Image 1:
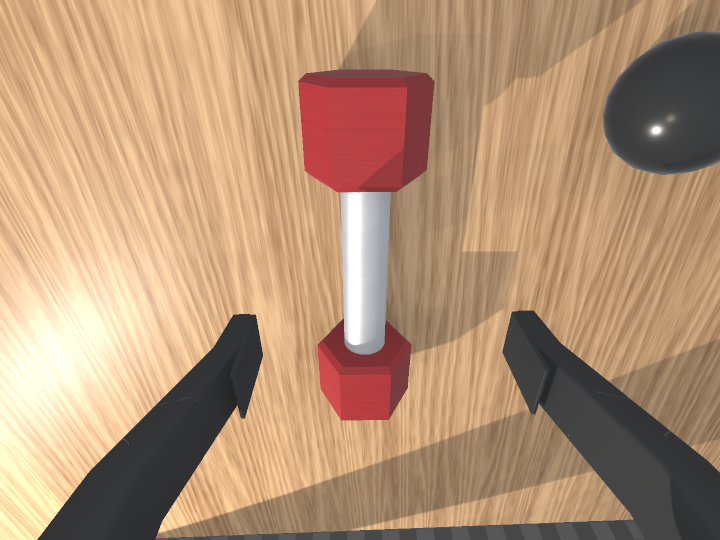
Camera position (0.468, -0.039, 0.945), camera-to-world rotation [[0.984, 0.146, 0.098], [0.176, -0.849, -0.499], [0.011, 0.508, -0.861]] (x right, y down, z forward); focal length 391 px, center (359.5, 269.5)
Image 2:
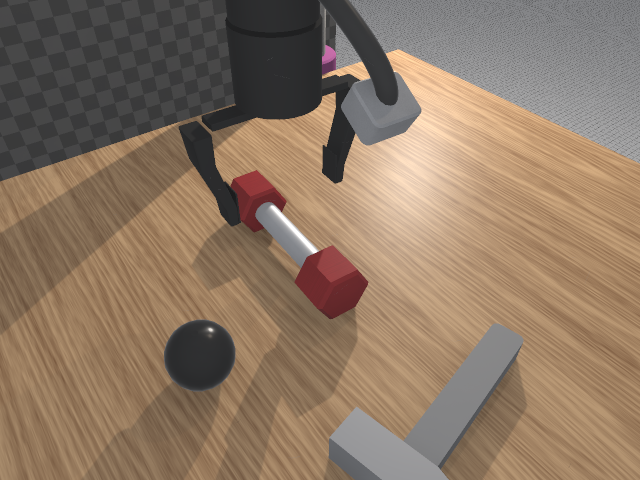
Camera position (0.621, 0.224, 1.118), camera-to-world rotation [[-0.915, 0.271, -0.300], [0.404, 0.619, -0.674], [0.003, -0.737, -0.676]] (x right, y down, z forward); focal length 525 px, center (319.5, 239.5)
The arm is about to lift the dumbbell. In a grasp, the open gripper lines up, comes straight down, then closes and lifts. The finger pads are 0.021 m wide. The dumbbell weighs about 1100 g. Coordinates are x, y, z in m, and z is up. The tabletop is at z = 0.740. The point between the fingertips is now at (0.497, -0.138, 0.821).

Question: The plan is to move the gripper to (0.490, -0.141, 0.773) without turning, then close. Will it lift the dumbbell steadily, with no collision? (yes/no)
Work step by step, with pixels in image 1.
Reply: Open fingertips: (265, 276) and (460, 273)
Their height above the table: 0.033 m
Way in: clear.
The fingers overlap it by 0.003 m from their tips.
They meet a corner or a slope.
That's too steep for friction to hold.
Answer: no
